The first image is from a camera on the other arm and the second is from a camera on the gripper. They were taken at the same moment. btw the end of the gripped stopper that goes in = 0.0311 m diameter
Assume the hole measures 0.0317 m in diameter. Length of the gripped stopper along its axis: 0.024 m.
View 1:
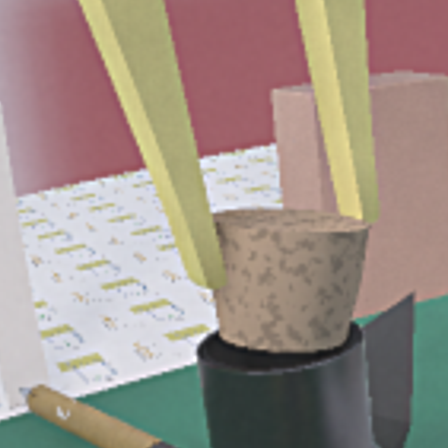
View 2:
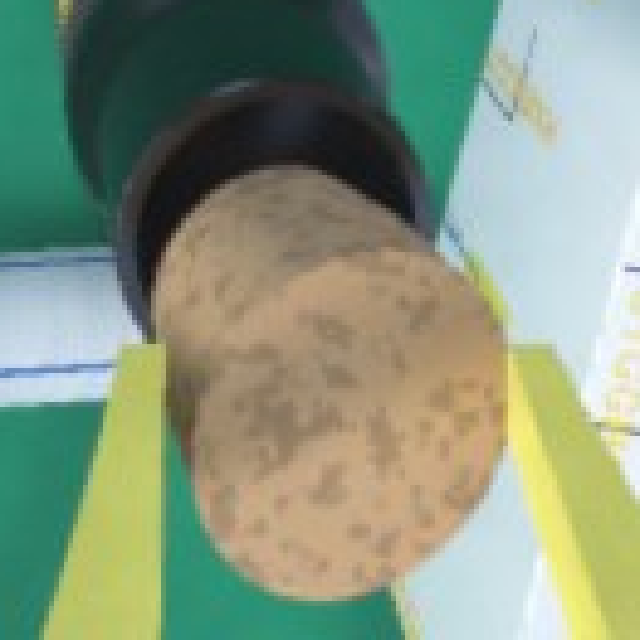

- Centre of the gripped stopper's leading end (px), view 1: (282, 334)
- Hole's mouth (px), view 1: (279, 339)
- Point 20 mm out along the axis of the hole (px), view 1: (269, 248)
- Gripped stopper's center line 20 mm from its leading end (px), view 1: (287, 239)
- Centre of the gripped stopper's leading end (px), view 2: (269, 286)
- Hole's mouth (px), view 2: (277, 237)
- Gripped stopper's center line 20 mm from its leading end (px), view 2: (342, 398)
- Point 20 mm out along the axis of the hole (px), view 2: (314, 345)
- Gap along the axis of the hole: 2.5 mm
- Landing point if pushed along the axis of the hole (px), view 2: (265, 273)
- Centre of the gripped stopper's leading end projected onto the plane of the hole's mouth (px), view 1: (284, 345)
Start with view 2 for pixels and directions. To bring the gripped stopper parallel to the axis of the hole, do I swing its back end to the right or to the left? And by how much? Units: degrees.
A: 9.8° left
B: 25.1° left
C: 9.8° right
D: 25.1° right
A
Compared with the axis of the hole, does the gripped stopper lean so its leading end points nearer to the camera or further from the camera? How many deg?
Nearer, 3.2°
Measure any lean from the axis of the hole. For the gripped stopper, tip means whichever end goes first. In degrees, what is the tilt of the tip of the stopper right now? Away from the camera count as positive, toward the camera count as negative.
-3.2°
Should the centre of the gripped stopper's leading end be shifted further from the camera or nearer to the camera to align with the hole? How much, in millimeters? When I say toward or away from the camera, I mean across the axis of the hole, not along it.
Nearer, 3.4 mm
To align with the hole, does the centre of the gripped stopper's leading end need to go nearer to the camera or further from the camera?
Nearer
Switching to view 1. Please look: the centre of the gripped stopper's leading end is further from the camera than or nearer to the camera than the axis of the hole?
Nearer
